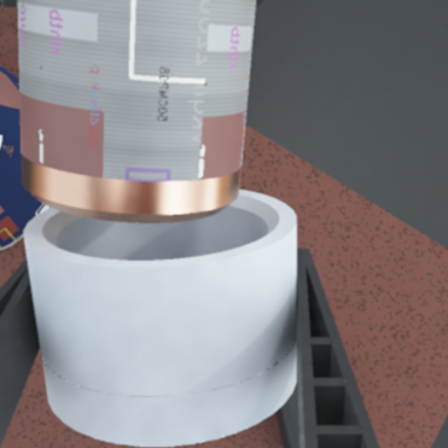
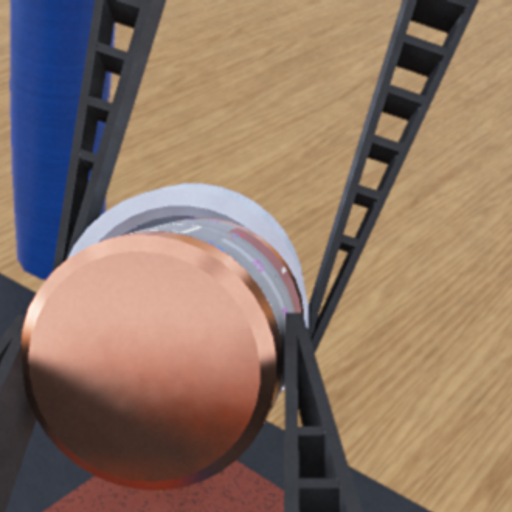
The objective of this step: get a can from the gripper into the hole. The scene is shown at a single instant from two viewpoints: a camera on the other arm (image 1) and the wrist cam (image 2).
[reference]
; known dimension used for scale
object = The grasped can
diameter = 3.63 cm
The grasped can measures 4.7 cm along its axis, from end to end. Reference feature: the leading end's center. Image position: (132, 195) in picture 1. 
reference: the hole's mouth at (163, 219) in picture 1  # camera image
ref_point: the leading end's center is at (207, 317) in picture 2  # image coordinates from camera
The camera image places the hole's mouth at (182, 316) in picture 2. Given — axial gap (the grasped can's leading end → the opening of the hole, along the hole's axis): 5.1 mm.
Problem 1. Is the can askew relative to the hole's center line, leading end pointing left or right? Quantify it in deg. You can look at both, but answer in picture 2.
7° right
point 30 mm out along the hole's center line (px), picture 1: (150, 42)
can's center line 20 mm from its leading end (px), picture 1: (136, 75)
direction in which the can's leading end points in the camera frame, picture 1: [-0.10, 0.93, 0.36]
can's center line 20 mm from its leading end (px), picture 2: (184, 335)
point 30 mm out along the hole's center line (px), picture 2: (164, 346)
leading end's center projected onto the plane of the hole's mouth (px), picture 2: (209, 312)
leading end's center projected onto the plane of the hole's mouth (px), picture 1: (135, 223)
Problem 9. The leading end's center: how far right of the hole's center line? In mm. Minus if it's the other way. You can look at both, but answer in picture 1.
-4.9
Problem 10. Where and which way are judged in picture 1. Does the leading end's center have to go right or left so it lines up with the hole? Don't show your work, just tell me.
right
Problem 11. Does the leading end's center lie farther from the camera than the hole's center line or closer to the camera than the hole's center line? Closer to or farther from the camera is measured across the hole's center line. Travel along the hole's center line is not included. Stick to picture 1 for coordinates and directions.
closer
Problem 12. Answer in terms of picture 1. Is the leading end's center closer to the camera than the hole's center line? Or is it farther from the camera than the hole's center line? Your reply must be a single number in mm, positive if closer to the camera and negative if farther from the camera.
1.3
